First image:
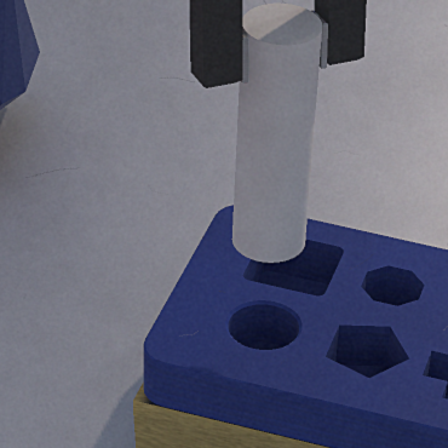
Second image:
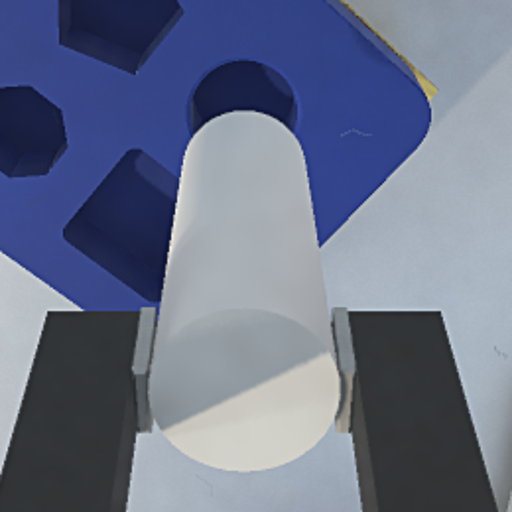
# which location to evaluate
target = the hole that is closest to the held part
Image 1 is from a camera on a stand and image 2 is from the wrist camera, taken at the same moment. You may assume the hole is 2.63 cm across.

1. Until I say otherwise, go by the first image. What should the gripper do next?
It's lined up and straight, so guide it straight in.
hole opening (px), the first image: (263,324)
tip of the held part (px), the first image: (268,239)
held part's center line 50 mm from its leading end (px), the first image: (276,122)
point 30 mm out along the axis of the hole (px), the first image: (267,260)
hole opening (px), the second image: (244,115)
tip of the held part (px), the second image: (244,171)
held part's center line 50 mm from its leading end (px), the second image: (244,273)
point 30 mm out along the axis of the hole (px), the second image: (243,156)
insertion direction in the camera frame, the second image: [0.00, -0.51, 0.86]
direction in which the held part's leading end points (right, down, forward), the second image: [0.00, -0.50, 0.87]
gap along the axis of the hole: 39.4 mm
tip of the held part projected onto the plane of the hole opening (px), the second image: (244,115)
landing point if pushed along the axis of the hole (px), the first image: (263,324)
